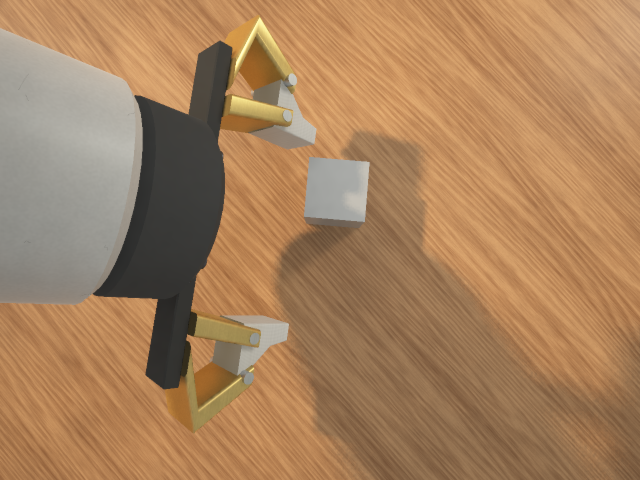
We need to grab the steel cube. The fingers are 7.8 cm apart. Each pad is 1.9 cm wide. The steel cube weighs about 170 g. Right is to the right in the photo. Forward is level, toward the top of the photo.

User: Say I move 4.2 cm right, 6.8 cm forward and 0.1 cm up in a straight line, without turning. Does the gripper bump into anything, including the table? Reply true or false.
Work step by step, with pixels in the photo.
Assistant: Path of the gripper's tip: (287, 231) to (379, 82)
Height above the table: 3.0 cm to 3.1 cm
After 5.2 cm, a finger hits the steel cube at (313, 217).
Answer: true
